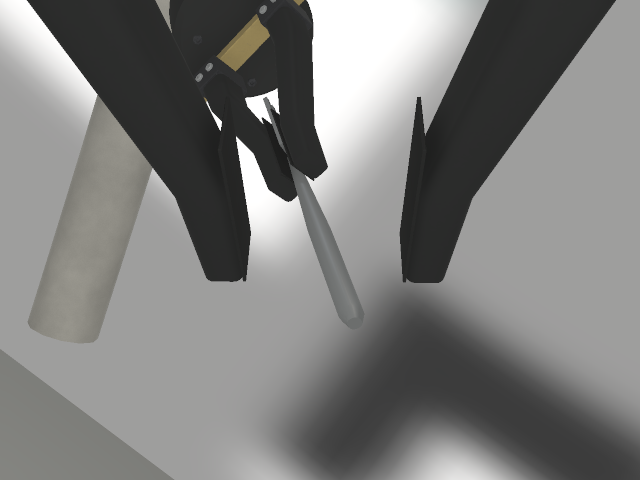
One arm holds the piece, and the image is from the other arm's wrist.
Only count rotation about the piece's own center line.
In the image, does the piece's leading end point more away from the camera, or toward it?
Toward
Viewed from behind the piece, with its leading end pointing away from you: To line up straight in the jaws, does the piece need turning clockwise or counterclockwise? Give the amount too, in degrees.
Clockwise, 15 degrees
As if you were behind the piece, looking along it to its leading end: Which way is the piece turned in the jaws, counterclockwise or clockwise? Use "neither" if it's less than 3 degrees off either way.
Counterclockwise
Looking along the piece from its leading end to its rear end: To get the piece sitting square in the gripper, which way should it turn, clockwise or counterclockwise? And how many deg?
Counterclockwise, 15 degrees
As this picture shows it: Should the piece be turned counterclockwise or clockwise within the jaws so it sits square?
Counterclockwise
